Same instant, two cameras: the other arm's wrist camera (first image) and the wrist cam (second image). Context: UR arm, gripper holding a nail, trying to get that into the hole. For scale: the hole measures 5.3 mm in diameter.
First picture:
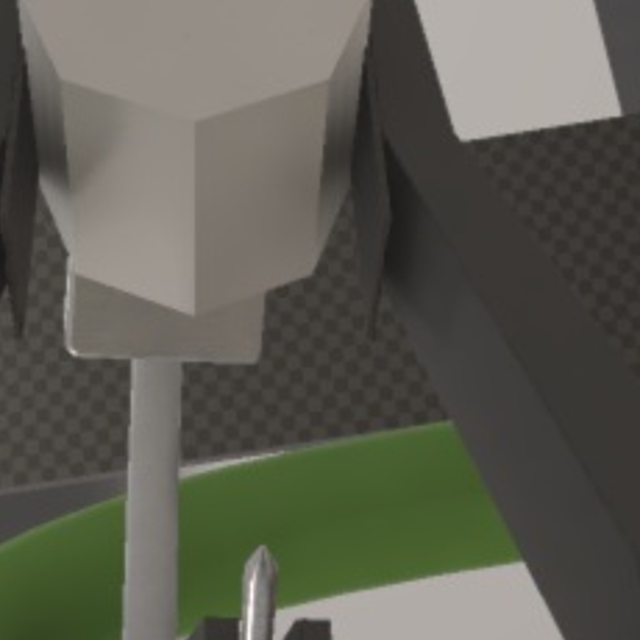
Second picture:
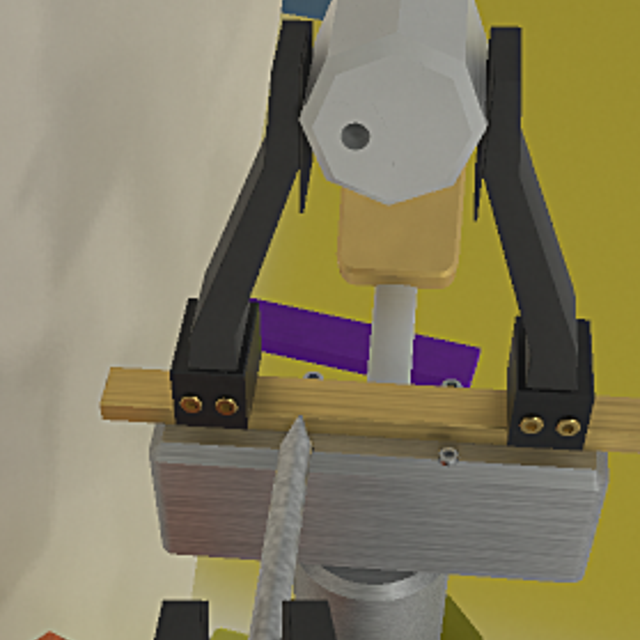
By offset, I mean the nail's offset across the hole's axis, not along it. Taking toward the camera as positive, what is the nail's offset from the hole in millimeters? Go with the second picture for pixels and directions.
-6 mm
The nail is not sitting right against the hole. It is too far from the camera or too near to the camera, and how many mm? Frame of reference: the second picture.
Too far from the camera, by 6 mm.
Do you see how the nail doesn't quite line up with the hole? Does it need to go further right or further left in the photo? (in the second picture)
It needs to go further right.
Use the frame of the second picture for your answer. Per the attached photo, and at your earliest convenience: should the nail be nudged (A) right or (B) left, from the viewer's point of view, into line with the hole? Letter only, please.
A
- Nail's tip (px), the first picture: (263, 547)
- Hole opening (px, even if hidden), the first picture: (254, 205)
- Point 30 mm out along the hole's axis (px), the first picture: (248, 356)
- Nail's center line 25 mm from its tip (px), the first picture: (257, 625)
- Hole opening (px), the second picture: (355, 136)
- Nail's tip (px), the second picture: (300, 416)
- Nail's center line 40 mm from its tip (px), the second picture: (268, 625)
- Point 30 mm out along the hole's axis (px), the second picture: (341, 234)
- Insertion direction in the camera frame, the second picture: [0.12, -0.78, 0.62]
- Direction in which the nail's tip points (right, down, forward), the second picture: [0.12, -0.78, 0.62]
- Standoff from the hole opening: 69 mm
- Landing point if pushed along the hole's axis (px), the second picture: (339, 163)
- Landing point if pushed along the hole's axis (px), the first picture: (282, 247)
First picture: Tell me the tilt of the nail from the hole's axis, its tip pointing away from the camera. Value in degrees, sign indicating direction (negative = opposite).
0
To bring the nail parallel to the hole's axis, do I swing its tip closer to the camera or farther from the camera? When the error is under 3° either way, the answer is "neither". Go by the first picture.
neither
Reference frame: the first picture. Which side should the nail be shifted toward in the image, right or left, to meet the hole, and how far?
Left, 3 mm
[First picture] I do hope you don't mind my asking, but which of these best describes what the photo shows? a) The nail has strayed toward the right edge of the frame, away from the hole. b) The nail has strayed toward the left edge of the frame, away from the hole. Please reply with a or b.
a
